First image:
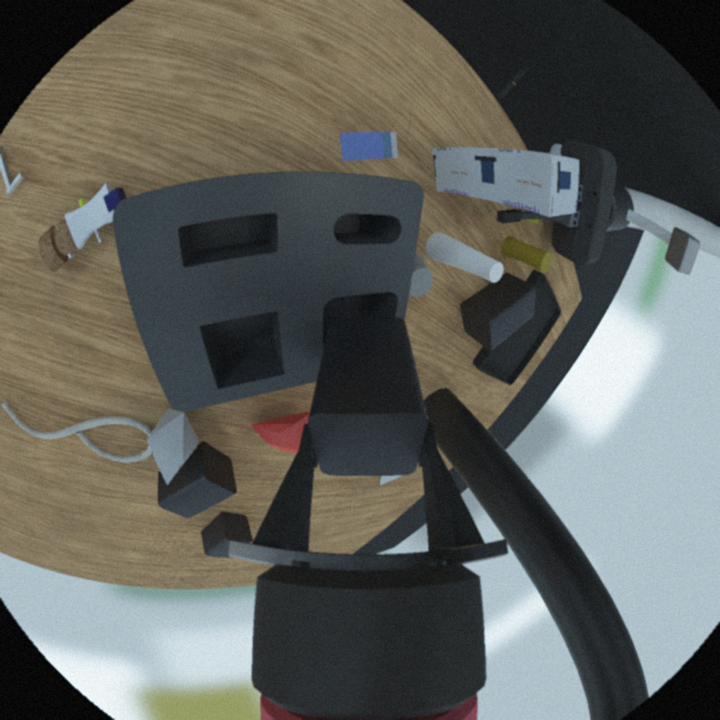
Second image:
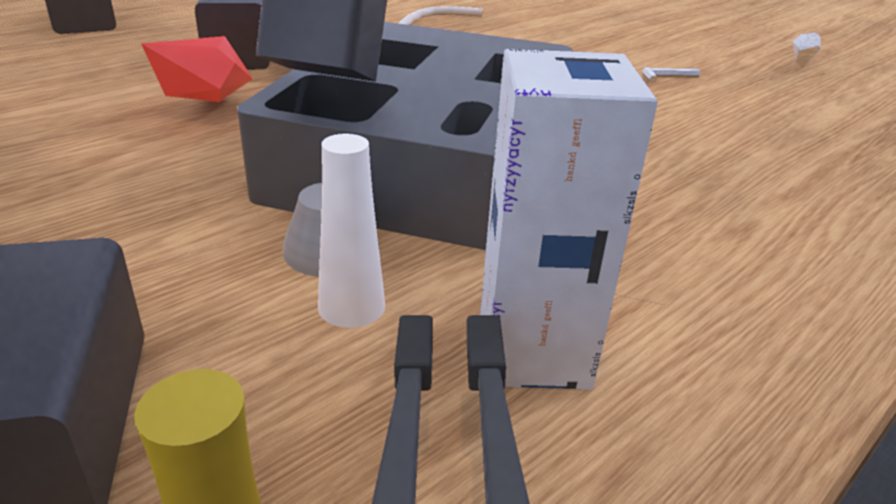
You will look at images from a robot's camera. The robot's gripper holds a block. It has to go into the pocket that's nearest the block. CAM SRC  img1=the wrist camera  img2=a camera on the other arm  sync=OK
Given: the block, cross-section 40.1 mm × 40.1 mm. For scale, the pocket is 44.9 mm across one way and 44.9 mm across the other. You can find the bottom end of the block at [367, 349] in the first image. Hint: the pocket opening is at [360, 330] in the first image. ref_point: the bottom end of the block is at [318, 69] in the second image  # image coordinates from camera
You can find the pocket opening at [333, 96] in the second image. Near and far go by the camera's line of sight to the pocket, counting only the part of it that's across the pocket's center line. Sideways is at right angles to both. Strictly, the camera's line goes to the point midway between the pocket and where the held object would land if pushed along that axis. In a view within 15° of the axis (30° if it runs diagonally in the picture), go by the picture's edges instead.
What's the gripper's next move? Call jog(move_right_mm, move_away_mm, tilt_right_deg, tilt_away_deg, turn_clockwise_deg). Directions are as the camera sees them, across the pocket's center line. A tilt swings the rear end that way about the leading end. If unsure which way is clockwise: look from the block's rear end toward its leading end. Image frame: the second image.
jog(5.4, -2.7, -11, -24, 5)
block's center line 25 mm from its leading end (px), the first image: [367, 378]
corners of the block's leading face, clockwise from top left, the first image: [329, 317], [406, 317], [401, 377], [334, 377]
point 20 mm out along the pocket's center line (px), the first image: [376, 349]
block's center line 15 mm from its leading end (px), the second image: [323, 31]
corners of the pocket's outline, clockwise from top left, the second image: [257, 107], [308, 72], [403, 86], [363, 124]
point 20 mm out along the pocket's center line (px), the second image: [331, 48]
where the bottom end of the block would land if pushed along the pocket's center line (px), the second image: [320, 94]
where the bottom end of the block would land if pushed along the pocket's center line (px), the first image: [359, 339]
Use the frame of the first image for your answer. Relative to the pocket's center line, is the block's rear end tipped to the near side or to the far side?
near side
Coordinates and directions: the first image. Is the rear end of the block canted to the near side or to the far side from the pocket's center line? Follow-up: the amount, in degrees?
16.1° to the near side
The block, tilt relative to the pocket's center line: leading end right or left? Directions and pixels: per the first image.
right
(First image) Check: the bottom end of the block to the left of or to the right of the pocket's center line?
left
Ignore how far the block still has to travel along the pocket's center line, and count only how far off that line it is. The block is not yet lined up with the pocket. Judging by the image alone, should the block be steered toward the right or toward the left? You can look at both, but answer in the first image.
Toward the right
